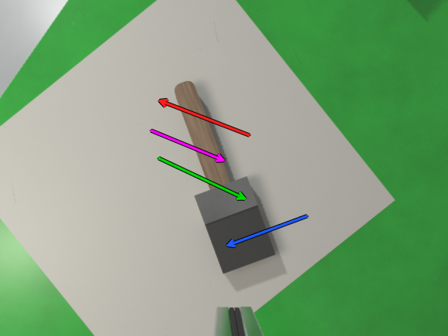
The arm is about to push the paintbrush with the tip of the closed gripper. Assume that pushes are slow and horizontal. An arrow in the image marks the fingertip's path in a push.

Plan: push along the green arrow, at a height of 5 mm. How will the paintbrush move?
It slides, and turns clockwise by about 10° (seen from above).
